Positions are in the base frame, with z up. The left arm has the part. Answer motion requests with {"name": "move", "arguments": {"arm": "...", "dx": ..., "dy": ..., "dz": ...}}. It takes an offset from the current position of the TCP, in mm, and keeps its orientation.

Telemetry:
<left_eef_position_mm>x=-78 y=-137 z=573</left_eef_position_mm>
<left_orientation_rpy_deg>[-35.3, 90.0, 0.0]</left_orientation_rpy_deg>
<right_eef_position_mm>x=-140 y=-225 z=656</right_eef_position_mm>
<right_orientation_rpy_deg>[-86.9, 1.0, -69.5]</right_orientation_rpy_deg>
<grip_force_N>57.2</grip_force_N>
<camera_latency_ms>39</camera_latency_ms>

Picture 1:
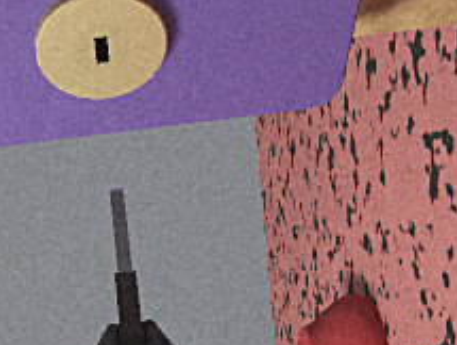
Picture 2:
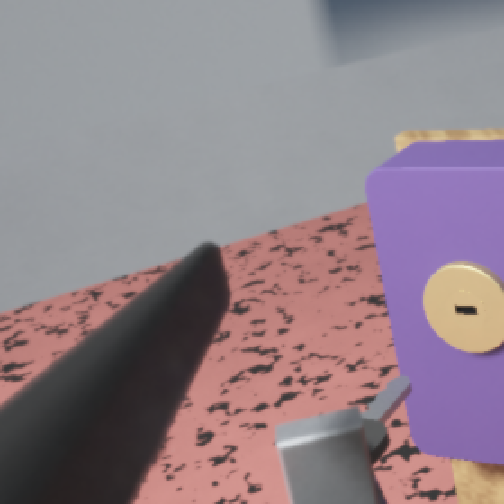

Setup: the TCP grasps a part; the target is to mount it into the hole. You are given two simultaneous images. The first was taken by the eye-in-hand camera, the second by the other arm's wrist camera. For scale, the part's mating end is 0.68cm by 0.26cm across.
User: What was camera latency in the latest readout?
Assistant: 39 ms
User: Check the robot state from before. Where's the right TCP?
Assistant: x=-140 y=-225 z=656
